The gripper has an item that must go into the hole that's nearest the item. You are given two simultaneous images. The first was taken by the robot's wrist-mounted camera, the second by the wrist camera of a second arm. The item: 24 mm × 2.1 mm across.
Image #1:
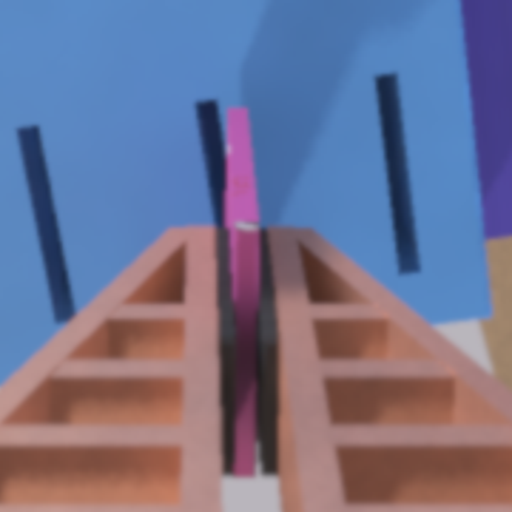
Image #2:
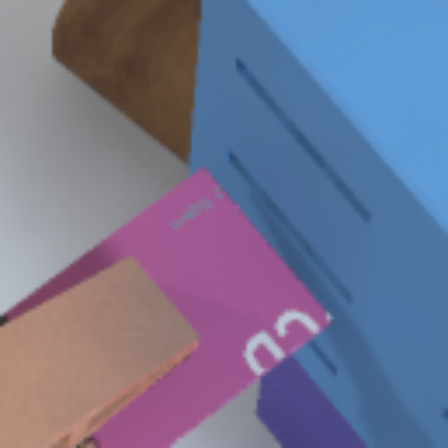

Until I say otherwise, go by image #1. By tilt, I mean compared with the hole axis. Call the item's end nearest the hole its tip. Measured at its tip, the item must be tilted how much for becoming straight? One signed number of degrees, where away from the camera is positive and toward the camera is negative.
-4°

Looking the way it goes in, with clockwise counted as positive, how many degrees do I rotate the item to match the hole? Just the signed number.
-9

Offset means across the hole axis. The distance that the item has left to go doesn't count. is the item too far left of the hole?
no

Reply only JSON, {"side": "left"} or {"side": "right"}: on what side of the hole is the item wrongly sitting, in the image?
{"side": "right"}
